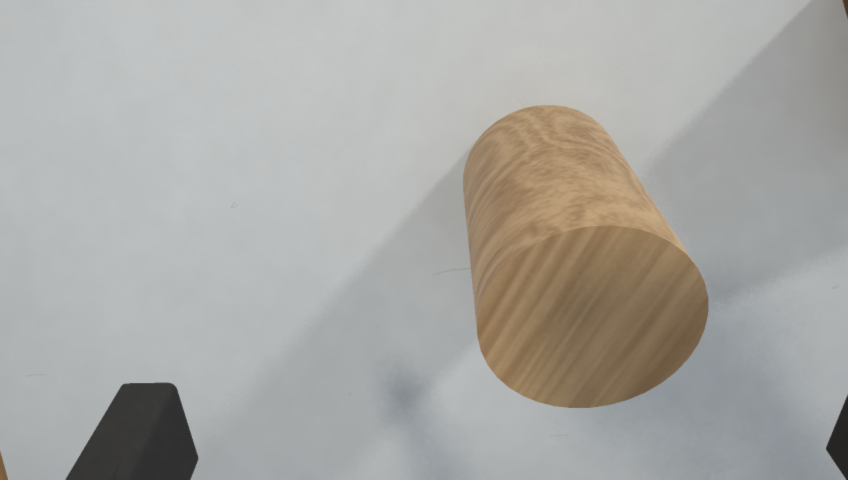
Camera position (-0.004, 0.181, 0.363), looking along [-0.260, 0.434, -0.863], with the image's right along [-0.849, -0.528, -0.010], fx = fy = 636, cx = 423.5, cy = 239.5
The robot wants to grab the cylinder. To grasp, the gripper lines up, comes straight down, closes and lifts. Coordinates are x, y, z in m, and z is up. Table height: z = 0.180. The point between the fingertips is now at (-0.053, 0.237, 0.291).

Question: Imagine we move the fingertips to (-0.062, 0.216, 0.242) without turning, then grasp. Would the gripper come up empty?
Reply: Yes.

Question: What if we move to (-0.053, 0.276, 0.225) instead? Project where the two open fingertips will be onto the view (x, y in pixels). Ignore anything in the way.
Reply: (217, 324) and (587, 316)

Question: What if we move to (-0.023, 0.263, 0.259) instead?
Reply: (52, 325) and (544, 314)

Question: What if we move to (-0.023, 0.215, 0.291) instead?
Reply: (32, 228) and (818, 207)

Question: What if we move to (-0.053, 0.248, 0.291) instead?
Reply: (166, 459) and (787, 449)

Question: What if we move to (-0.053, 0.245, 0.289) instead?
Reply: (173, 439) and (790, 429)
